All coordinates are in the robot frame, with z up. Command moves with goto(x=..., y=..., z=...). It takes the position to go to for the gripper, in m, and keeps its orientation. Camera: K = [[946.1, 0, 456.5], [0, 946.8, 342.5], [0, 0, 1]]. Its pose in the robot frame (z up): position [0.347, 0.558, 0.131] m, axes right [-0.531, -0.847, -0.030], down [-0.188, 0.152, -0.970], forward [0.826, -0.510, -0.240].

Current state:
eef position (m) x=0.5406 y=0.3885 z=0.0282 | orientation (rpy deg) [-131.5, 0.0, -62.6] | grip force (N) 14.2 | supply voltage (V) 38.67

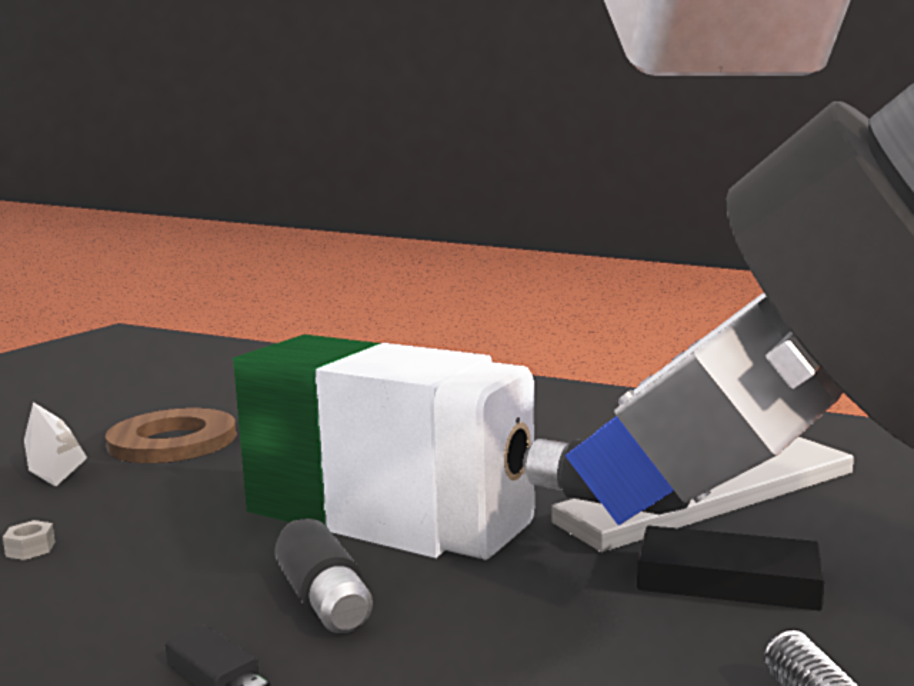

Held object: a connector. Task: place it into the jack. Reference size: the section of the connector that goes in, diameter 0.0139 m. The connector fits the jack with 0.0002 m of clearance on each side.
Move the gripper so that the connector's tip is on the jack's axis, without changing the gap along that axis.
goto(x=0.5419, y=0.3861, z=0.0293)
